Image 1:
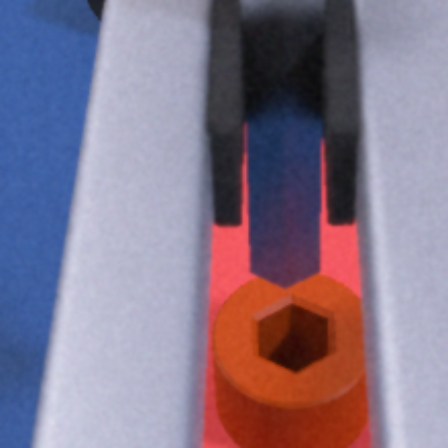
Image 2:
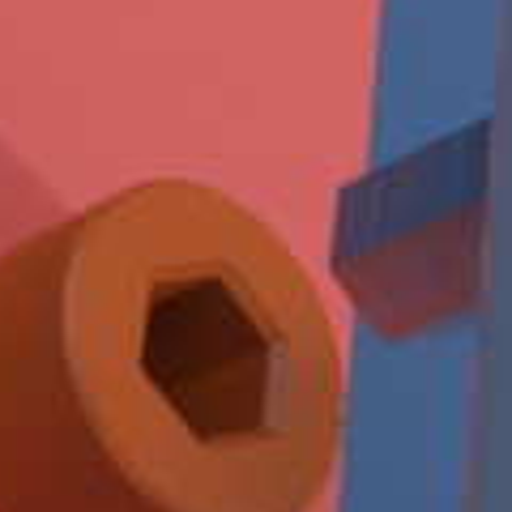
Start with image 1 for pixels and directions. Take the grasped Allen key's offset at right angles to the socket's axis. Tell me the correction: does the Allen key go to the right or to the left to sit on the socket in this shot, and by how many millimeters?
To the right, 1 millimeter
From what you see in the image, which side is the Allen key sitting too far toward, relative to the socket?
The left
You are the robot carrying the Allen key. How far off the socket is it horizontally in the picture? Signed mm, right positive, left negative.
-1 mm
